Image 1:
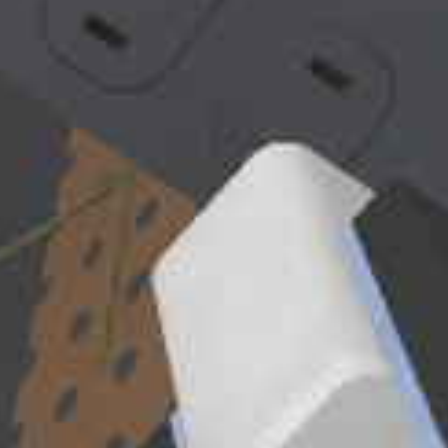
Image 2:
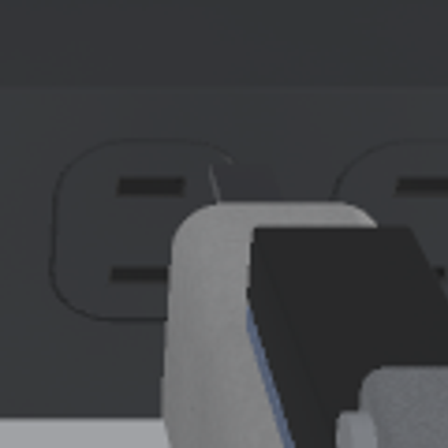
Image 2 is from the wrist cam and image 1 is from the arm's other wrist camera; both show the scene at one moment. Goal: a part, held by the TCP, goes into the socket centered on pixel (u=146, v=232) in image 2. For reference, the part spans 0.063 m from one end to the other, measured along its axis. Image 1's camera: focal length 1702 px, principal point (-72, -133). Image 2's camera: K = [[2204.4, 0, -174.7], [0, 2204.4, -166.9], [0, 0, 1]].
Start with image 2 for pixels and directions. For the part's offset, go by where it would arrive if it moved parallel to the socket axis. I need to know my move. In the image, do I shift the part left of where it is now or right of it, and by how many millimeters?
Left of it, 10 mm

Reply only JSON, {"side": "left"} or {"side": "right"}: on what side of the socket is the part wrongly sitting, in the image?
{"side": "right"}

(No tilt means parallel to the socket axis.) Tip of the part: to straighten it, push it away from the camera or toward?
Toward

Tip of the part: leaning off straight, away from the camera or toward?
Away

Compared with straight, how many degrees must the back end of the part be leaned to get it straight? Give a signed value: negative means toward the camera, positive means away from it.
+8.5°

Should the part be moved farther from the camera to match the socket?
Yes

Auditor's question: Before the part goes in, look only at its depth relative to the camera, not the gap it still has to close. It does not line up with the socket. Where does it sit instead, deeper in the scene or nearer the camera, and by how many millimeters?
Nearer the camera, 7 mm
